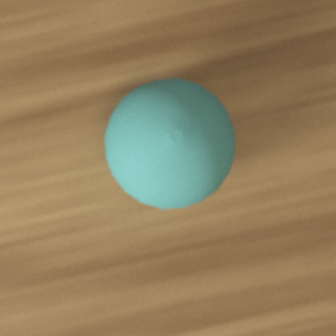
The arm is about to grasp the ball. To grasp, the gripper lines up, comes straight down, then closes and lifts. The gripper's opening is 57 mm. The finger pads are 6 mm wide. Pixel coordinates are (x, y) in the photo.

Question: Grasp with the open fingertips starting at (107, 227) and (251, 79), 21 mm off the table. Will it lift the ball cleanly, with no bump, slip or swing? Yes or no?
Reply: Yes
